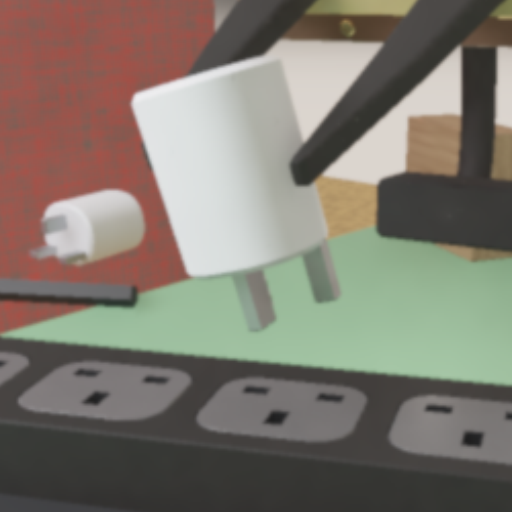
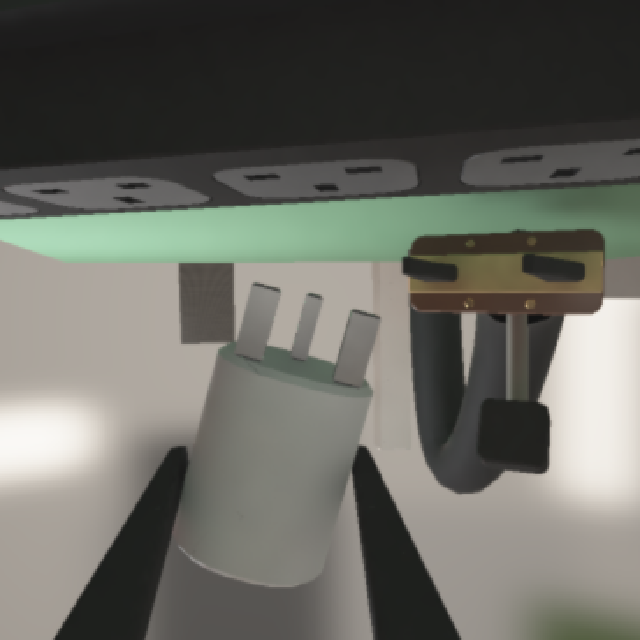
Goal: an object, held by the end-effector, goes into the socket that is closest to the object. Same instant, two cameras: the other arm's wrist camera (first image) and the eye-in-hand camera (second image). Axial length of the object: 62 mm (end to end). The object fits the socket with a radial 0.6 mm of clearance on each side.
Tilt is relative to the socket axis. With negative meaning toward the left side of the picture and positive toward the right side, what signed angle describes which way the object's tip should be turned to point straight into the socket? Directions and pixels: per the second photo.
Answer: -16.1°
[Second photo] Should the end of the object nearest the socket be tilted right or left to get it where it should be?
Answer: left
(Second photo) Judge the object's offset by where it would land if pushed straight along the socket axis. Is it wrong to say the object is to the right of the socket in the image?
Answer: Yes
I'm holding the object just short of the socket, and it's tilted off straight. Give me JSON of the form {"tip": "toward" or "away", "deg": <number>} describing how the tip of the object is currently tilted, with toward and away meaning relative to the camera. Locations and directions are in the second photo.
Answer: {"tip": "toward", "deg": 3.2}
